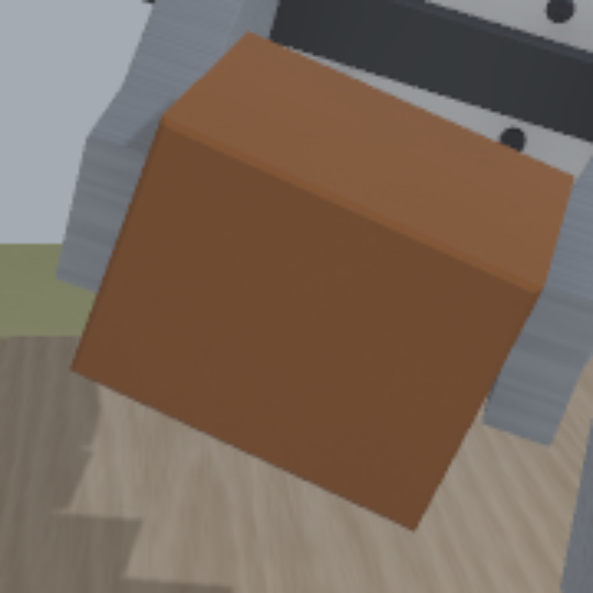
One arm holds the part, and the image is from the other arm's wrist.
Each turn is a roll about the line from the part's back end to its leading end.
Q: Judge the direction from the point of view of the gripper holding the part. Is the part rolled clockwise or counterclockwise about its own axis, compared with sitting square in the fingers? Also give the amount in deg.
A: 6 degrees counterclockwise
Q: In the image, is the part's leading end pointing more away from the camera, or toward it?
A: Toward
